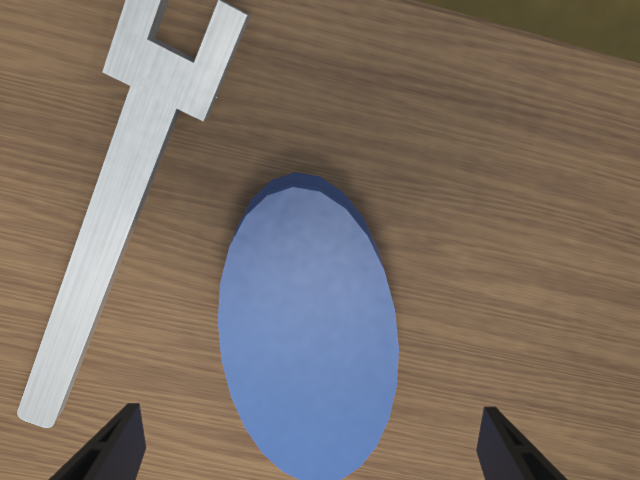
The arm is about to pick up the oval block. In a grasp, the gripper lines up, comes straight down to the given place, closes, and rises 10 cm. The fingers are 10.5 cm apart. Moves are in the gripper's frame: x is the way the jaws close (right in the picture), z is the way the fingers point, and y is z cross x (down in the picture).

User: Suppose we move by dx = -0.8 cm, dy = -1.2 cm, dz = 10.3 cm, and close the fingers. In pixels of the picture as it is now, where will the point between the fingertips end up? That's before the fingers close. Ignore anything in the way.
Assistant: (298, 255)

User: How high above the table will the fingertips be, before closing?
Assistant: 0.7 cm

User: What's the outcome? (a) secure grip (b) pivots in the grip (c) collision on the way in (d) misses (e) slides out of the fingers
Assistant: a
